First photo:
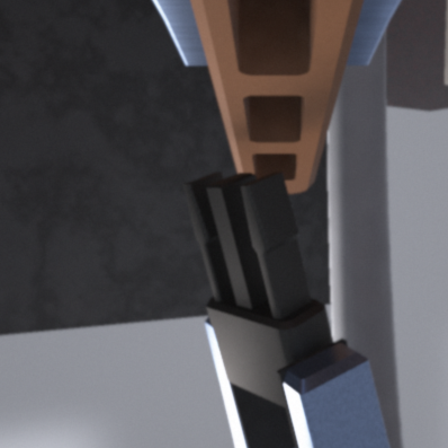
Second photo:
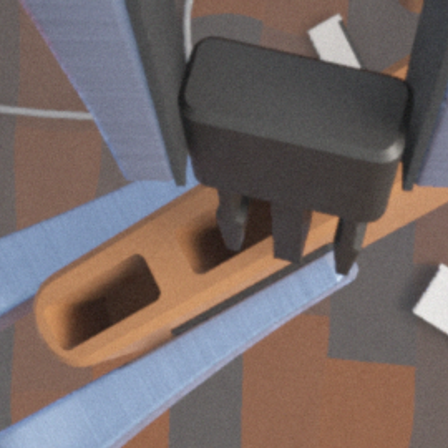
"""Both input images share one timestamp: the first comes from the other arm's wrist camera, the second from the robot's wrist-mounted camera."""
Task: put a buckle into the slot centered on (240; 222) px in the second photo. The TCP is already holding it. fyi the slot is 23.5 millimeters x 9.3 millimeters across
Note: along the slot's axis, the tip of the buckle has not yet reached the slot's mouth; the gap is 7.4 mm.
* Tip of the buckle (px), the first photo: (230, 178)
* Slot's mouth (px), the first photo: (274, 121)
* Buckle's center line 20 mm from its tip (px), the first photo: (256, 282)
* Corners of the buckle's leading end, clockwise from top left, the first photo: (182, 184), (215, 172), (283, 171), (247, 186)
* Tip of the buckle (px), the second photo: (292, 239)
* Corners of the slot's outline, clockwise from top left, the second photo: (172, 231), (286, 162), (311, 213), (196, 278)
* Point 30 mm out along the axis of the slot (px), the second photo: (168, 220)
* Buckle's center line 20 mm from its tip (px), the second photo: (294, 183)
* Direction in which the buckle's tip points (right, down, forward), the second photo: [0.00, 0.18, 0.98]
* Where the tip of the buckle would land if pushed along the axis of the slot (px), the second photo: (304, 239)
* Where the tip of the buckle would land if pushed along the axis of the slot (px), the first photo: (230, 137)
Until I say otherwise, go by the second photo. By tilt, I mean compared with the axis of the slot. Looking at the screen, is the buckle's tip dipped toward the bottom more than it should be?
Yes
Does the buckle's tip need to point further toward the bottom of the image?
No
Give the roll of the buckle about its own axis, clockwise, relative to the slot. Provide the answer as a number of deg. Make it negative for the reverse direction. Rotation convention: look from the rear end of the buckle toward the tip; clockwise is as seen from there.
38.7
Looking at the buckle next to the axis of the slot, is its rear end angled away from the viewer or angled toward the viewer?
Toward
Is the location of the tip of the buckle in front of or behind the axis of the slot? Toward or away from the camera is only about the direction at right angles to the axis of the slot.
In front
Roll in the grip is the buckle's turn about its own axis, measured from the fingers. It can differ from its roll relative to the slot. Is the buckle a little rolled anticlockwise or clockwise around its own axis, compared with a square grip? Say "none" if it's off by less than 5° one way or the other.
Clockwise
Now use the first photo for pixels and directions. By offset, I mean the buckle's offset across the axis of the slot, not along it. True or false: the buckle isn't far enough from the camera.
False
